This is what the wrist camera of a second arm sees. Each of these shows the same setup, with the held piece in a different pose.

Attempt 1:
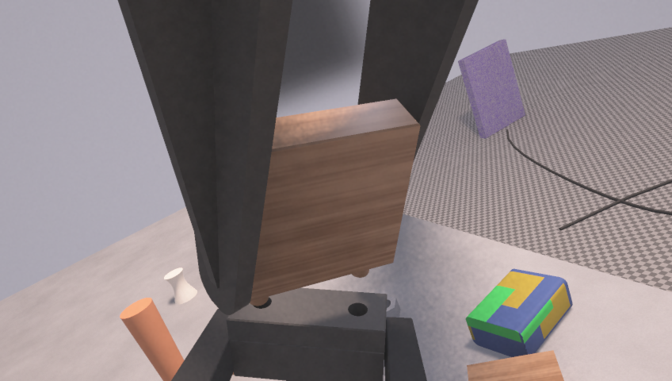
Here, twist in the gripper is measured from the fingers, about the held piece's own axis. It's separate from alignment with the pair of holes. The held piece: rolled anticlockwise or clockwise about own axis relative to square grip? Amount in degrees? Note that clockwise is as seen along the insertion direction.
clockwise, 23 degrees

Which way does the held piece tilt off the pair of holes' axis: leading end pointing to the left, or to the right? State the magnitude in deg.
left, 2 degrees

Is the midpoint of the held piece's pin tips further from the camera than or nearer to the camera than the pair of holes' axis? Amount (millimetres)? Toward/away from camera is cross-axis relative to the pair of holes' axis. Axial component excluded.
nearer, 7.4 mm

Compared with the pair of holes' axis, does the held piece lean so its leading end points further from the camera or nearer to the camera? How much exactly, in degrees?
further, 14 degrees

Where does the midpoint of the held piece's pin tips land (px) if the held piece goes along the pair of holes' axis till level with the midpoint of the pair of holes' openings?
(311, 322)

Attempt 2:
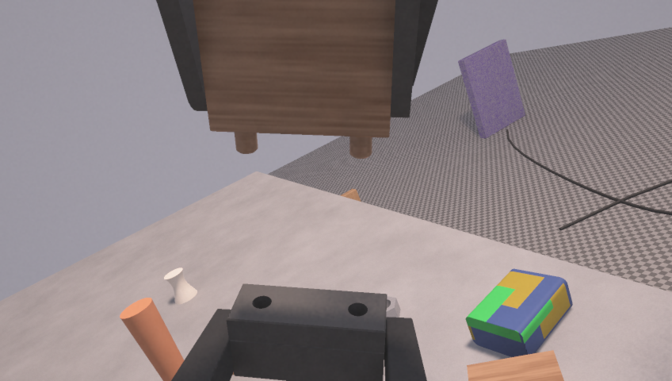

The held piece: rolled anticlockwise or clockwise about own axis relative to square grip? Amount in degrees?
0 degrees

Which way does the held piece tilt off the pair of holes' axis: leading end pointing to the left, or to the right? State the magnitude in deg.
0 degrees

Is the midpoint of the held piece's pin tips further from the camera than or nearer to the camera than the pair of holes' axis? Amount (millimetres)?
0.0 mm

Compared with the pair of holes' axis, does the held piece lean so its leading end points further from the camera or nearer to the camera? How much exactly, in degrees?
0 degrees

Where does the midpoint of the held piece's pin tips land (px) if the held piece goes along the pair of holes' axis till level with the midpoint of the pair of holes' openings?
(309, 305)

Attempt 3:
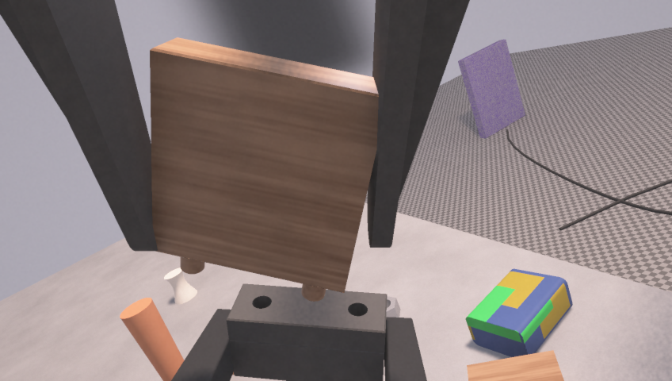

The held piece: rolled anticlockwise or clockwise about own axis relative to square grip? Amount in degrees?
clockwise, 9 degrees

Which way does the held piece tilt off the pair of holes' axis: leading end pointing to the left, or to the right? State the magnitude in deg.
left, 10 degrees

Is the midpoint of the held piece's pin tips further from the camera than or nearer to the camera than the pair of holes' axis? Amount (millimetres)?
nearer, 20.6 mm

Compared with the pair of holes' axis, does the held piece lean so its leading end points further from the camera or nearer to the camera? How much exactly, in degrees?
further, 3 degrees

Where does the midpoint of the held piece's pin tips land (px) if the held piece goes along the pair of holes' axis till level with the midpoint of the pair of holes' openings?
(260, 362)

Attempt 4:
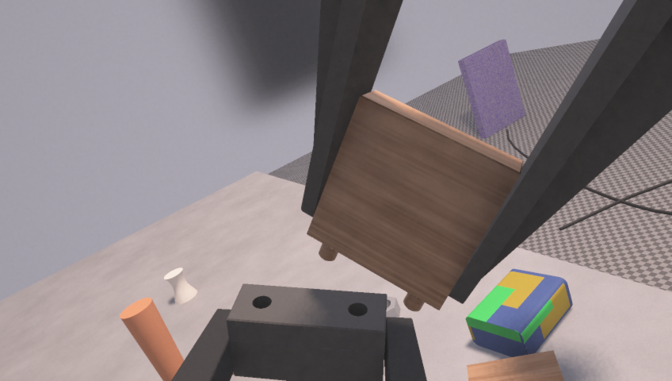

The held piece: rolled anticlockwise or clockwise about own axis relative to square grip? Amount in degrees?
anticlockwise, 1 degree

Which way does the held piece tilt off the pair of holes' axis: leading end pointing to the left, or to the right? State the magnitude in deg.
left, 20 degrees

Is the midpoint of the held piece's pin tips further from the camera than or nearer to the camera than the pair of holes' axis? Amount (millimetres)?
further, 3.4 mm

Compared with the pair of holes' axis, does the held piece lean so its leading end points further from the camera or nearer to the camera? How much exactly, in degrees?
further, 1 degree

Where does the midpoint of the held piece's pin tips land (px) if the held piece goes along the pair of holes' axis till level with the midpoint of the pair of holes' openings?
(367, 298)

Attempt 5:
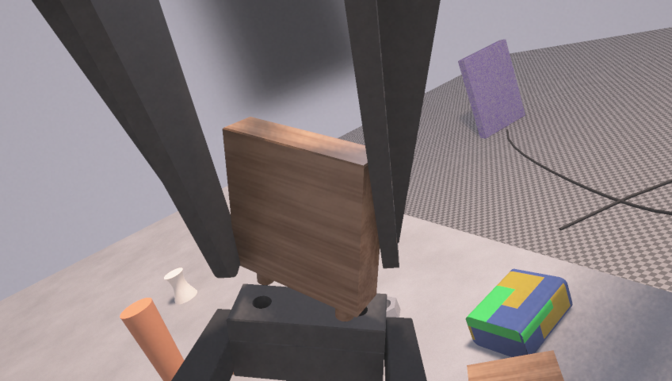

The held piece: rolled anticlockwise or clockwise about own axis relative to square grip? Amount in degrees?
clockwise, 27 degrees

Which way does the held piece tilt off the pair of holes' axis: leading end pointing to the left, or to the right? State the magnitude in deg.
left, 1 degree

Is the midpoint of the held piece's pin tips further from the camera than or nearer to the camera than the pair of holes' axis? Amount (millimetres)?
further, 2.2 mm

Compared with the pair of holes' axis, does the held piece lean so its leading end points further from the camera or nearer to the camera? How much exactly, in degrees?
further, 1 degree

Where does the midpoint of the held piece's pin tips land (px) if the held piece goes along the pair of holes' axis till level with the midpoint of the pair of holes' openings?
(303, 301)

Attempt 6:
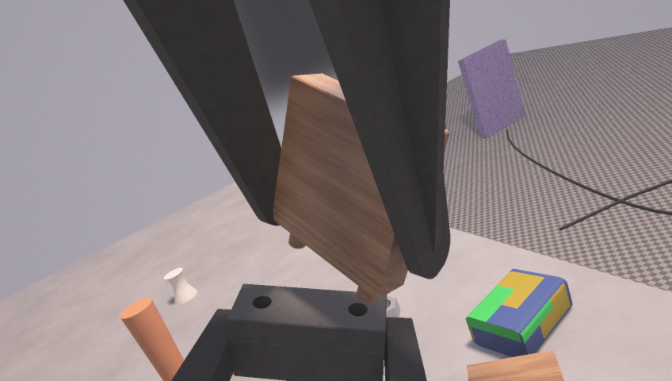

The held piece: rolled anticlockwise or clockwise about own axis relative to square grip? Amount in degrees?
clockwise, 5 degrees

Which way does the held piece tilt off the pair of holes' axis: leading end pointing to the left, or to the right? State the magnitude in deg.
left, 10 degrees

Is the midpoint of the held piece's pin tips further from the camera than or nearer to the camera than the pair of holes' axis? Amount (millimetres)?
further, 1.5 mm

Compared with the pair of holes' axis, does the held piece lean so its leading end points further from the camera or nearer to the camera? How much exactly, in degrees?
further, 1 degree

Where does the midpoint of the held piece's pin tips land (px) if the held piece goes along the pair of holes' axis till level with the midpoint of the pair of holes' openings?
(329, 301)

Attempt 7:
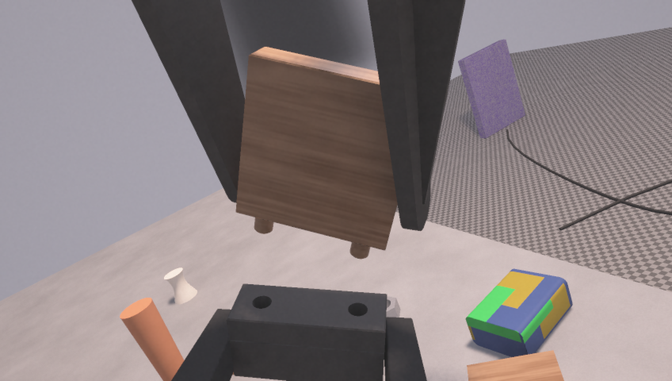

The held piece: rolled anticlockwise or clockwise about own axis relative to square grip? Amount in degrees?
anticlockwise, 12 degrees

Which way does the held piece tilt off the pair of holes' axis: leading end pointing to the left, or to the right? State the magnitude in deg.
left, 10 degrees

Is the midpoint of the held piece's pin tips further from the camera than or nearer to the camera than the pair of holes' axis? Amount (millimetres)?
further, 6.1 mm

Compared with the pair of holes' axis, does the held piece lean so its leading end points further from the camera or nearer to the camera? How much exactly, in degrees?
further, 1 degree

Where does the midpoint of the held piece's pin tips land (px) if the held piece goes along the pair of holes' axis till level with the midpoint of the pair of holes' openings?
(312, 292)

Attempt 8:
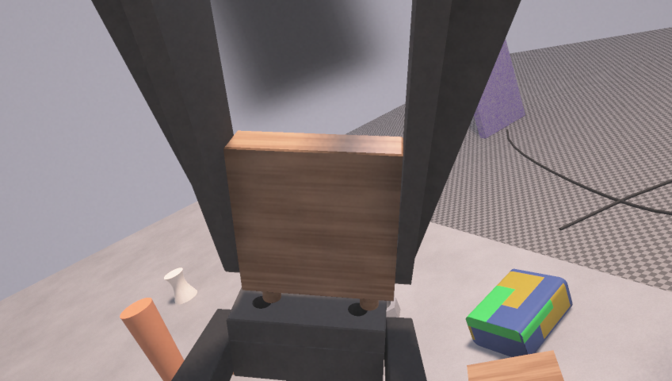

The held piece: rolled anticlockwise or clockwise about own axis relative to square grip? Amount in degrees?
0 degrees

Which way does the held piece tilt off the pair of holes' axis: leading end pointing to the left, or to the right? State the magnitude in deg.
0 degrees

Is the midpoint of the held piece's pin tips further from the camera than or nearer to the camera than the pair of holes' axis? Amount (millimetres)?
nearer, 0.5 mm

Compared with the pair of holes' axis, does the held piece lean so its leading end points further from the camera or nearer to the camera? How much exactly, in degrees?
further, 2 degrees

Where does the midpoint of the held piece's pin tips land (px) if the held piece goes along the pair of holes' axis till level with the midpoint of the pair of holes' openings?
(320, 306)
